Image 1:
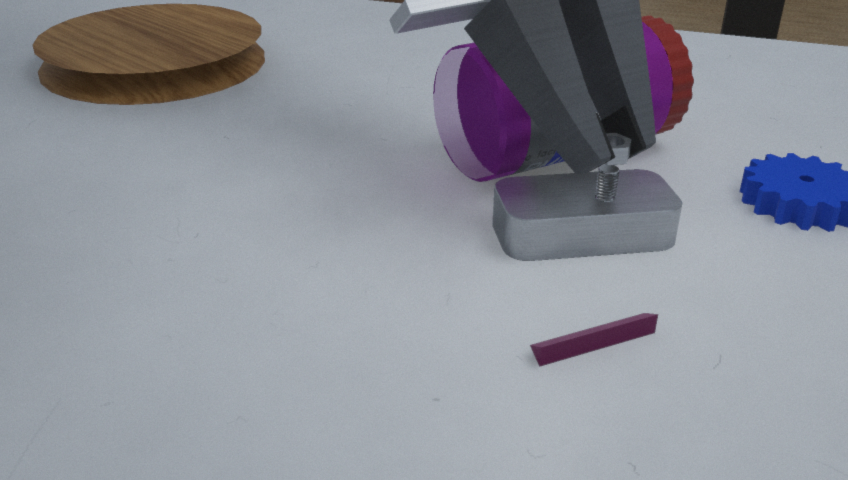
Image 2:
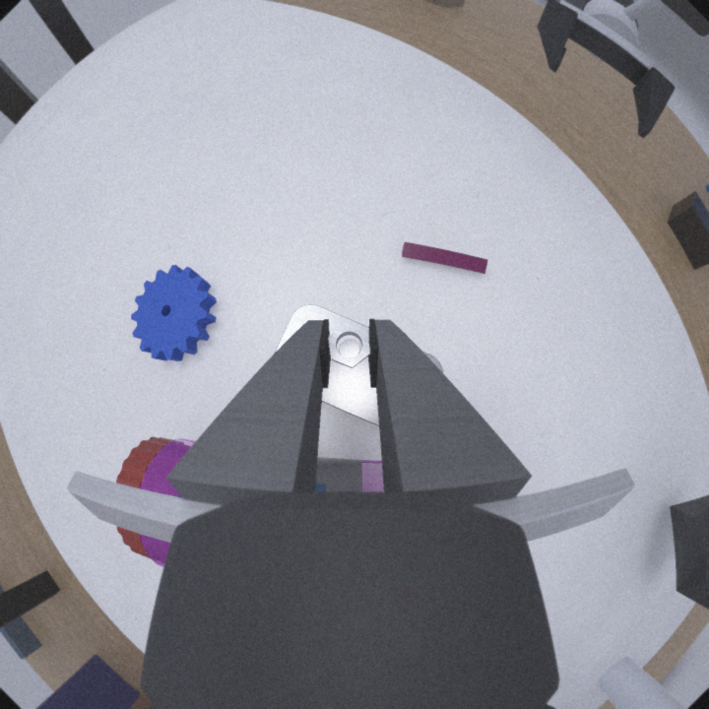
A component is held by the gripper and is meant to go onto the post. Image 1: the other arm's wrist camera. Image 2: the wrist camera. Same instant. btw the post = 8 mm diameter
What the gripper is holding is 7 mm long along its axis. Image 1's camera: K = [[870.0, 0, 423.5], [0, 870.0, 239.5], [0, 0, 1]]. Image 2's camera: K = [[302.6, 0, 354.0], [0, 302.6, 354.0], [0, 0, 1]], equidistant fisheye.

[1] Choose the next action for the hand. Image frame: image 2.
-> It's lined up and straight, so push it straight on.
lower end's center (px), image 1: [610, 157]
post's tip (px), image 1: [609, 168]
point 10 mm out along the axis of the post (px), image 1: [612, 143]
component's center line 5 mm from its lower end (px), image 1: [612, 145]
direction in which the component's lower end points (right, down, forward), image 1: [-0.01, 0.85, 0.52]
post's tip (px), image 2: [349, 349]
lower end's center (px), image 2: [349, 347]
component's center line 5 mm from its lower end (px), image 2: [349, 345]
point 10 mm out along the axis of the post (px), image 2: [349, 345]
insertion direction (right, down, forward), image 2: [-0.01, 0.11, 0.99]
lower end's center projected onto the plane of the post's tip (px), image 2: [349, 349]
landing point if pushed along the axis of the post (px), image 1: [609, 168]
